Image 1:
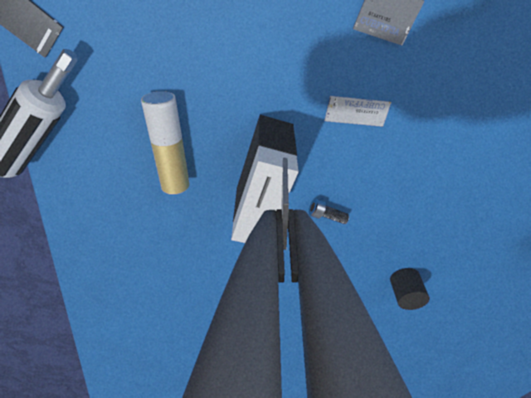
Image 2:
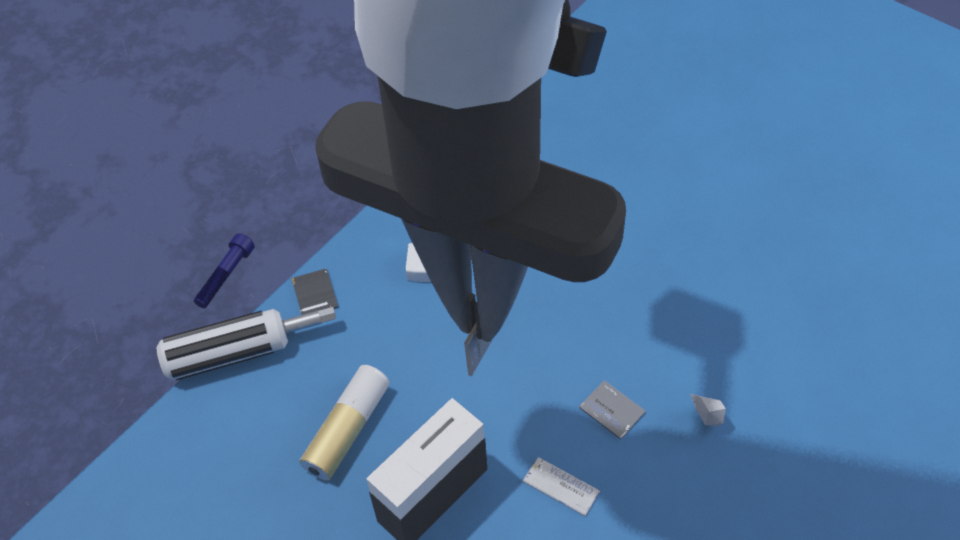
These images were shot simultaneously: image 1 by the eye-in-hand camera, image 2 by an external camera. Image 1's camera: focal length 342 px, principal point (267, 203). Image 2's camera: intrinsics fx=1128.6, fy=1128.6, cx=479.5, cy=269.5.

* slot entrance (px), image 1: (263, 193)
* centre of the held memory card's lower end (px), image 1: (284, 180)
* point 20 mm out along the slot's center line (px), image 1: (262, 215)
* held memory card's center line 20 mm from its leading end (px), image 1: (284, 208)
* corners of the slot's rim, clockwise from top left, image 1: (267, 176), (271, 177), (259, 208), (255, 207)
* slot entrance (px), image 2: (437, 433)
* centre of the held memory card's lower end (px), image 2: (480, 358)
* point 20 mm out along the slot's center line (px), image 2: (434, 415)
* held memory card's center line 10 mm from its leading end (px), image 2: (479, 348)
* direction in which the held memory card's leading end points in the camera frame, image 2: [0.06, 0.59, 0.80]
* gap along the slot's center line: 34.1 mm
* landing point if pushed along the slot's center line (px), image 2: (482, 389)
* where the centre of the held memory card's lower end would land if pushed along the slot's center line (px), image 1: (281, 142)
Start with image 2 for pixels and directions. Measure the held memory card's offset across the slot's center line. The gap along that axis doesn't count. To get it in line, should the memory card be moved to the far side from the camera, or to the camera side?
To the camera side, 23.5 mm.
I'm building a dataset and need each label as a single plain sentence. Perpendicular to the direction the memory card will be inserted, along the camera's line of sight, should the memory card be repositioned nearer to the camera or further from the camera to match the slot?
It should be repositioned nearer to the camera.
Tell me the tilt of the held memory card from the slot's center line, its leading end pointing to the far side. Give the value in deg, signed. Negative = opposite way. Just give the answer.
-2
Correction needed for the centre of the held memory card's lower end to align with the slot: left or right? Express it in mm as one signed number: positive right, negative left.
-26.8
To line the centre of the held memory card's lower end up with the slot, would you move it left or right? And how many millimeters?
left, 26.8 mm
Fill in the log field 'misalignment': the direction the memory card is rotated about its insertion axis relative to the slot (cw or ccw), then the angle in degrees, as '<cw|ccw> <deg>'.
ccw 17
